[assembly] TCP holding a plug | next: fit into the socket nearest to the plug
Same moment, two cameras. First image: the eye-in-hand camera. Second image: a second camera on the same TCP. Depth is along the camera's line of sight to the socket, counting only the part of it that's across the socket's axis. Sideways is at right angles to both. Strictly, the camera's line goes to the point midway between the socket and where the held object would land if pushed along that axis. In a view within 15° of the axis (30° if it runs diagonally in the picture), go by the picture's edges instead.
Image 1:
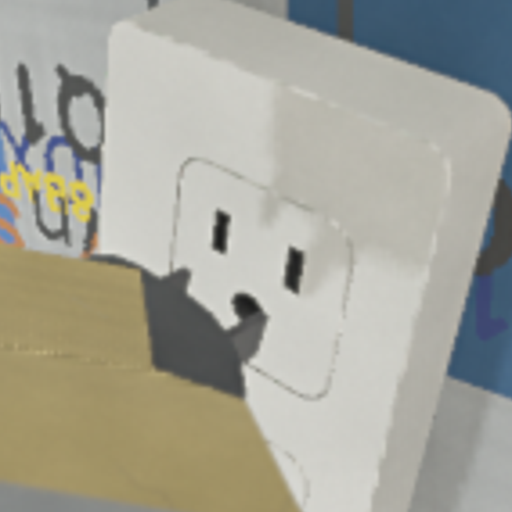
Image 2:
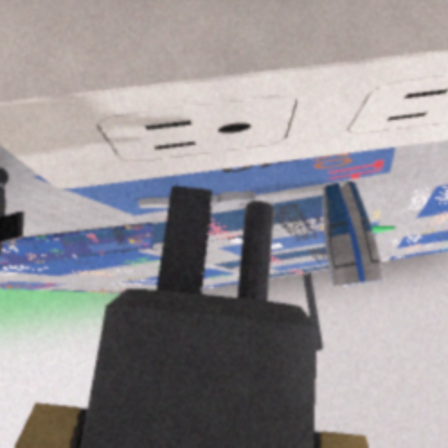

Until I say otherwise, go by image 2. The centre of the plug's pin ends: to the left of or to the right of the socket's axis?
right
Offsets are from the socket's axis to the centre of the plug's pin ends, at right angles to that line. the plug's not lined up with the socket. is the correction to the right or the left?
to the left
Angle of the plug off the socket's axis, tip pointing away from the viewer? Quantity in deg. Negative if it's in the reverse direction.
1
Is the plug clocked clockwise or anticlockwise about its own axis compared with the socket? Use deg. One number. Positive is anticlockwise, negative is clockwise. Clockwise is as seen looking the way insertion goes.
-2
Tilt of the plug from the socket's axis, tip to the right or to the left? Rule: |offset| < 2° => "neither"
right
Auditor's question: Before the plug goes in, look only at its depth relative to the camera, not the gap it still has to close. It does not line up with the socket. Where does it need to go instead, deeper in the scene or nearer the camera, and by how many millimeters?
Deeper in the scene, 2.3 mm
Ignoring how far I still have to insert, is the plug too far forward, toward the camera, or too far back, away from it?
It's too far forward.
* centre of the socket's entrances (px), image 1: (252, 278)
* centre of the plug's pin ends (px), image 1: (212, 340)
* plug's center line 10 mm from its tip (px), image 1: (170, 364)
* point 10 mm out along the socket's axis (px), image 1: (211, 310)
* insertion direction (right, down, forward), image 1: [0.67, -0.33, 0.66]
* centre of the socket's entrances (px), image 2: (201, 132)
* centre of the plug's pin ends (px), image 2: (224, 199)
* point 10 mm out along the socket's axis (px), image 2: (207, 189)
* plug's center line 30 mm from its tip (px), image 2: (201, 414)
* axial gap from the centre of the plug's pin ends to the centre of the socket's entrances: 12.4 mm
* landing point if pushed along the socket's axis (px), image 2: (215, 126)
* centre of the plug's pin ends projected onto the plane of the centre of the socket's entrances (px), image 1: (263, 299)
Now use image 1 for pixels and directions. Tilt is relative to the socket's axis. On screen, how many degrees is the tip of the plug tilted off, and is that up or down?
6°, down
